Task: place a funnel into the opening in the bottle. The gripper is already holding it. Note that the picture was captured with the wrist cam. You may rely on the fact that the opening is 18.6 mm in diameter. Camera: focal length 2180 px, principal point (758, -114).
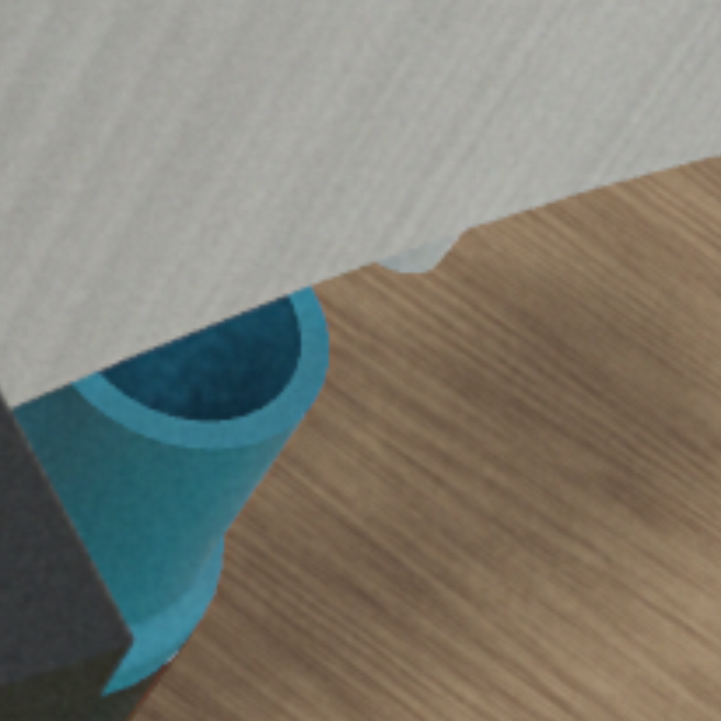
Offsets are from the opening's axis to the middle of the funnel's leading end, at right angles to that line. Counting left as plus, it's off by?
-10.0 mm

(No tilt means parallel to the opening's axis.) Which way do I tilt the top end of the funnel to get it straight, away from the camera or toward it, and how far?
Toward the camera, 5 degrees

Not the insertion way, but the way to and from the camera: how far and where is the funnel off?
13.9 mm too far from the camera

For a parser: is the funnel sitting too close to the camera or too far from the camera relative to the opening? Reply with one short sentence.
It is too far from the camera.

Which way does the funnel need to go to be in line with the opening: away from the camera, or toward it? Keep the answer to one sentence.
It needs to go toward the camera.
